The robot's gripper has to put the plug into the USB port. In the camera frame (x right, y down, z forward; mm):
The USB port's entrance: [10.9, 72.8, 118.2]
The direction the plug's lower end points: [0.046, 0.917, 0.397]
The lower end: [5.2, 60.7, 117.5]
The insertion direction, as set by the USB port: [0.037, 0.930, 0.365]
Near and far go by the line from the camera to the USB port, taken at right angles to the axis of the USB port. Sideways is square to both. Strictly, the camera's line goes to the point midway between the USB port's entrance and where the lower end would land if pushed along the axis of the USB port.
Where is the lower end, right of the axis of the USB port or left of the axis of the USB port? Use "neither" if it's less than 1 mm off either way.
Left

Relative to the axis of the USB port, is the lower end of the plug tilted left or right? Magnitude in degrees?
0°

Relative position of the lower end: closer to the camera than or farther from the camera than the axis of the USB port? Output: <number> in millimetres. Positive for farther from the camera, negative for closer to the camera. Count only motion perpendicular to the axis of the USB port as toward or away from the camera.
3.5

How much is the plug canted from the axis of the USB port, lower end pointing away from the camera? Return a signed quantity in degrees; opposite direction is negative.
2
